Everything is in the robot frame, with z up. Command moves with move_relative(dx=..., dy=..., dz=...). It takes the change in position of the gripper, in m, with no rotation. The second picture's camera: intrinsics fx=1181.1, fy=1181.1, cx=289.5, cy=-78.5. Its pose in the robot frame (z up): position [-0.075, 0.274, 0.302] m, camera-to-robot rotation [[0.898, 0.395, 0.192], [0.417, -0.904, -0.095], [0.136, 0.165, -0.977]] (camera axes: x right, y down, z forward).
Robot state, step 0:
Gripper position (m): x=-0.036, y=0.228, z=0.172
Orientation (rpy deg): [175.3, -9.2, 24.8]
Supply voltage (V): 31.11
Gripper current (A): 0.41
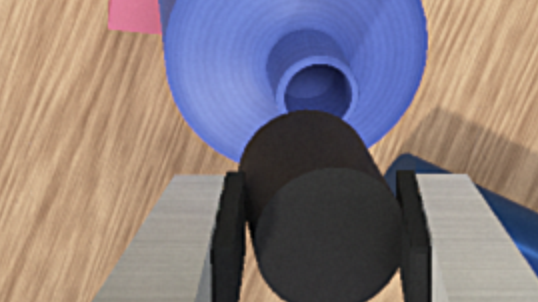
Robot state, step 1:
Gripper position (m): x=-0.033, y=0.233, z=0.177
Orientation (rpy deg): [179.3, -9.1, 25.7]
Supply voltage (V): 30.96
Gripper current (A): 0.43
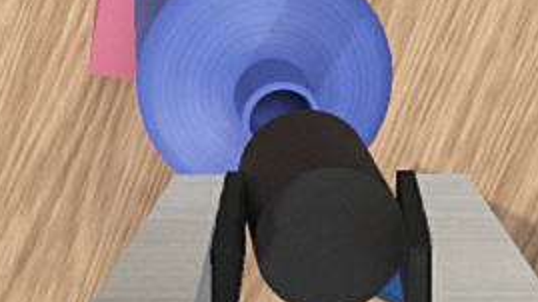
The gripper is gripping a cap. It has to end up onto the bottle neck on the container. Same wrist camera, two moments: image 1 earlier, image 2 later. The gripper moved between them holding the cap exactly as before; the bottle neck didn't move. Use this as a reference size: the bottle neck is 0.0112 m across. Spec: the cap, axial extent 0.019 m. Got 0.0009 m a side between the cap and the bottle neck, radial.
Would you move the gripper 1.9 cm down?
move_relative(dx=0.000, dy=0.000, dz=-0.019)
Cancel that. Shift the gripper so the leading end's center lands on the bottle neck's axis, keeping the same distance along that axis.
move_relative(dx=0.000, dy=0.000, dz=0.000)
